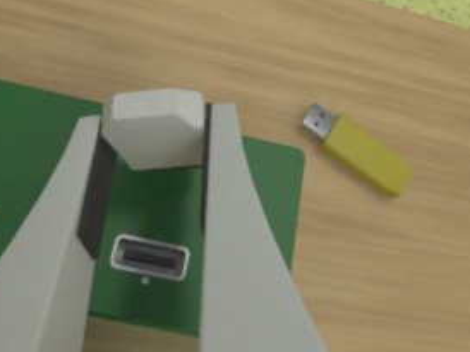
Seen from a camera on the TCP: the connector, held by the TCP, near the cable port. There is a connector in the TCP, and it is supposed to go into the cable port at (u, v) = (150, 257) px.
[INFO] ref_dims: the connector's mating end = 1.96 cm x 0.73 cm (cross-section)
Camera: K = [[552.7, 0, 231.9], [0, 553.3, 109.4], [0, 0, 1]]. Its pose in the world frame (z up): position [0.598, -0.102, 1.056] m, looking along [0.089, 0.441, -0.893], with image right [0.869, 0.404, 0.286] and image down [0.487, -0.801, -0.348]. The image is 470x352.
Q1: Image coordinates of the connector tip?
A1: [179, 158]

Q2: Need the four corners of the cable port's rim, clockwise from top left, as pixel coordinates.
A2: [119, 237], [186, 251], [181, 277], [113, 263]

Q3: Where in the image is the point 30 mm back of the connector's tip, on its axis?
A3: [152, 115]

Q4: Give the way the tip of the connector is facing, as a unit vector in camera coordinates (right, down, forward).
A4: [0.13, 0.43, 0.89]

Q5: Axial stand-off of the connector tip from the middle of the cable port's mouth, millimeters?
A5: Unclear when looking along the axis: probably 6 to 24 mm. A side view would help.

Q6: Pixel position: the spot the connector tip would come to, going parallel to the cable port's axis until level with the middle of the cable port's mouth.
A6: [176, 168]

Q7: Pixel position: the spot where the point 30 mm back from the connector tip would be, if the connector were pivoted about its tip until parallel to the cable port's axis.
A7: [189, 122]

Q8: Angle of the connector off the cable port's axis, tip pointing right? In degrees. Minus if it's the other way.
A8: 17

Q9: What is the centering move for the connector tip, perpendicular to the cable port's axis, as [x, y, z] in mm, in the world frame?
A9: [5.4, -27.3, -0.2]

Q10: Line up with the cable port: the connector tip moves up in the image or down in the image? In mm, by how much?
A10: Down, 27.0 mm

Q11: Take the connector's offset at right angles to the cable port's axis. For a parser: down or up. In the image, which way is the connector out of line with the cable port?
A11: up

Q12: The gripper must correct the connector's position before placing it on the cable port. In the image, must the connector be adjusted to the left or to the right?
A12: To the left

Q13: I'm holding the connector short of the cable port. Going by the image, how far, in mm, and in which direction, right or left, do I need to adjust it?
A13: 6.5 mm, left

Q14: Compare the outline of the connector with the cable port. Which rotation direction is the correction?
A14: Clockwise

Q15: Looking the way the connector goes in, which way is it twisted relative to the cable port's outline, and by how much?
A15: Counterclockwise, 12°

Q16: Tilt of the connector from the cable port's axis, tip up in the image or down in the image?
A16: Down

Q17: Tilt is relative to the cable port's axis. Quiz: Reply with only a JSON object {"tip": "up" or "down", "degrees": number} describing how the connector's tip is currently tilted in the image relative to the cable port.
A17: {"tip": "down", "degrees": 3}
